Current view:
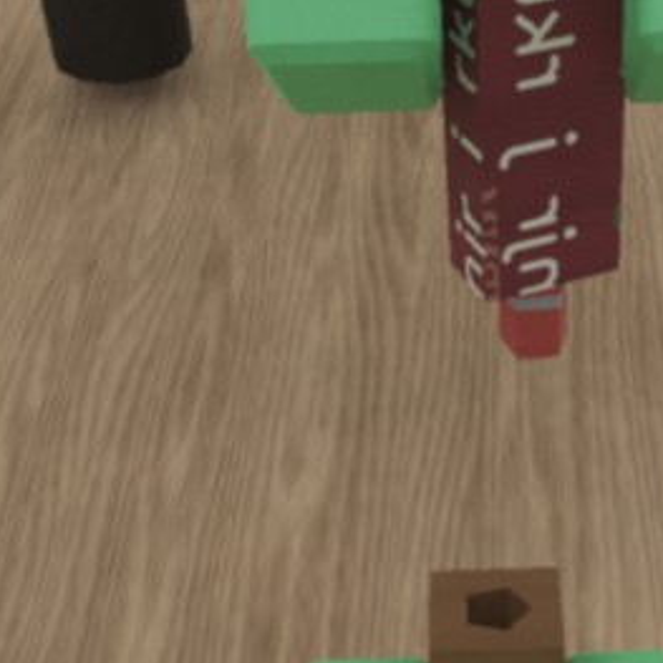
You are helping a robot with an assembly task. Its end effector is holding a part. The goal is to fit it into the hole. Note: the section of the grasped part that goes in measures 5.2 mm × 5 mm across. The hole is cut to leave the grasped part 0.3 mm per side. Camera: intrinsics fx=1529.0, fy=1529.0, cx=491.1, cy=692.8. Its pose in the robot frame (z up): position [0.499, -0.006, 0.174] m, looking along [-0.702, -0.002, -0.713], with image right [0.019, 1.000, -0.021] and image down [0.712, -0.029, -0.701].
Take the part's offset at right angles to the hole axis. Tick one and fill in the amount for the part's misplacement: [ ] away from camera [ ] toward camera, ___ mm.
Away from camera, 6.0 mm
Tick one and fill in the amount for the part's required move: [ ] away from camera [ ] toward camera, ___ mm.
Toward camera, 6.0 mm
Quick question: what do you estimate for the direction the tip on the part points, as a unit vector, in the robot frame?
[0.01, 0.01, -1.00]
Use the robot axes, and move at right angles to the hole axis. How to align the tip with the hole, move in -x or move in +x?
+x
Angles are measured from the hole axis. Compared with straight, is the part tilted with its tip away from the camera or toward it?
It's tilted with its tip away from the camera.
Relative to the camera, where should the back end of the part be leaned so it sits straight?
Away from the camera
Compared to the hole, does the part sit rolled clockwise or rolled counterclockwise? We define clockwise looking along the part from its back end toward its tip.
counterclockwise
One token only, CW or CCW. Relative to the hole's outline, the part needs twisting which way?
CW
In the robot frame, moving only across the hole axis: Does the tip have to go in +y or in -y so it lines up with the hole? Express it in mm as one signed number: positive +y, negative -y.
-3.7
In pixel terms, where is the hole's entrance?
[495, 608]
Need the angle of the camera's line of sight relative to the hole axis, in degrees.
51
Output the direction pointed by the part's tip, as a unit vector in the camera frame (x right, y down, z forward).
[0.03, 0.71, 0.70]
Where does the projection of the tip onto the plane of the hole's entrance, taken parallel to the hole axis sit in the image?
[536, 563]
